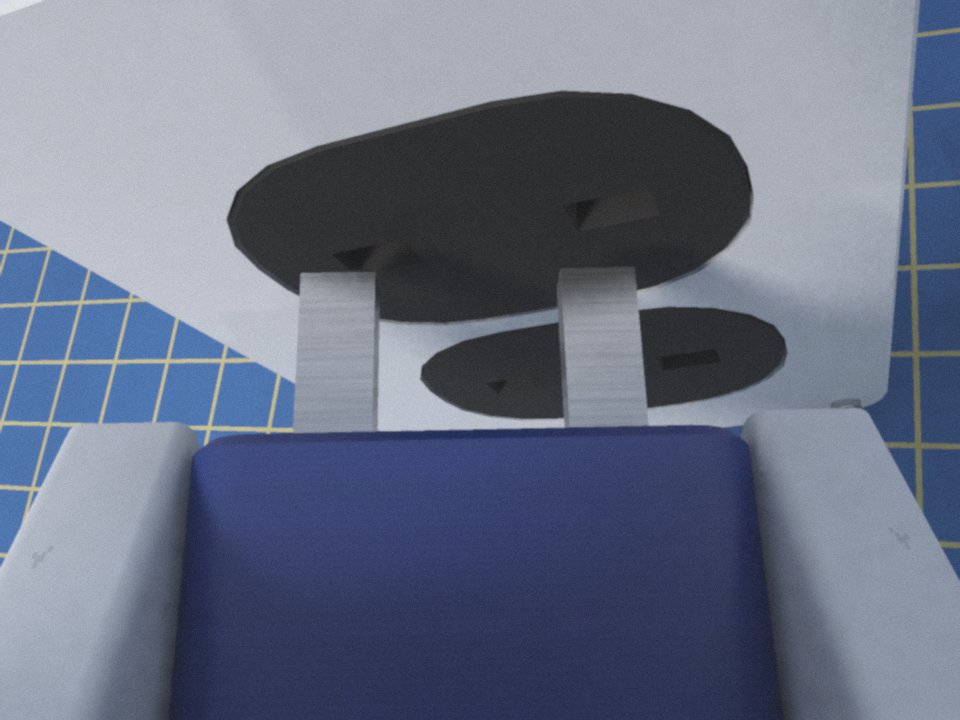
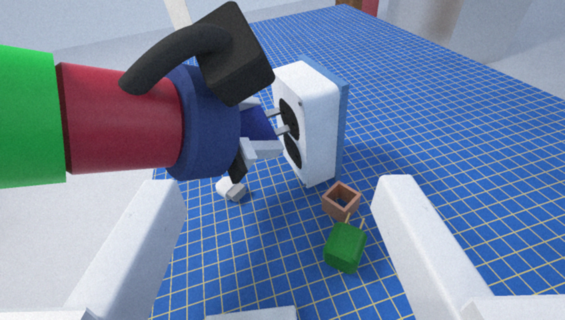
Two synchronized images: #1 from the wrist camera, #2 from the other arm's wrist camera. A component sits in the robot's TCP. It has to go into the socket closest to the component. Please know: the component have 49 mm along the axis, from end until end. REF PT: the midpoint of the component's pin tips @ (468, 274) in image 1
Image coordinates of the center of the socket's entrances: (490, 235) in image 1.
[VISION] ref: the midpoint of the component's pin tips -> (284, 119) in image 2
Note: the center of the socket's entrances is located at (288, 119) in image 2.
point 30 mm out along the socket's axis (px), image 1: (500, 580)
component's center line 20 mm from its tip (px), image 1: (472, 502)
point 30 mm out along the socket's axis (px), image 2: (259, 130)
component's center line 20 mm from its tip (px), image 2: (264, 126)
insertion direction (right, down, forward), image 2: [0.91, -0.36, 0.21]
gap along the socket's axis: 4 mm
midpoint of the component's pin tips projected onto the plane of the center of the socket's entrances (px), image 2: (287, 117)
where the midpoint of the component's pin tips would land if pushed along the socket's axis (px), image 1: (467, 235)

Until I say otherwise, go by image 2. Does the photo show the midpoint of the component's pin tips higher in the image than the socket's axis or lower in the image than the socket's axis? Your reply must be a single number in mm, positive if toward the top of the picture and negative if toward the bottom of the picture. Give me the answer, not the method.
2

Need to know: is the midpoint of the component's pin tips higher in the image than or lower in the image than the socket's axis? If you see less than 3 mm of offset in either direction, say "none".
none

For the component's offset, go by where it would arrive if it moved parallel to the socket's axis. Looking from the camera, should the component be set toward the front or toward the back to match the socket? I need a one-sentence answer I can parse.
It should be set toward the front.

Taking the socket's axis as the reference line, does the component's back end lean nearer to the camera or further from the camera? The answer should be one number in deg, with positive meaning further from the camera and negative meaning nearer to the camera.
0

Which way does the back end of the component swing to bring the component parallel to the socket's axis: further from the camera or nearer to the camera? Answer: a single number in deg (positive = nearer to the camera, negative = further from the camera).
0

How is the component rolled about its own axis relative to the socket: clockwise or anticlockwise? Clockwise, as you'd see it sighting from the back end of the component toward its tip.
clockwise

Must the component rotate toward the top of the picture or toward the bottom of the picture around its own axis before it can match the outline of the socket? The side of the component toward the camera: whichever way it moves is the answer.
up

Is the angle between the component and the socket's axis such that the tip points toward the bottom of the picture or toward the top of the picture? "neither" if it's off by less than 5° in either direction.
neither
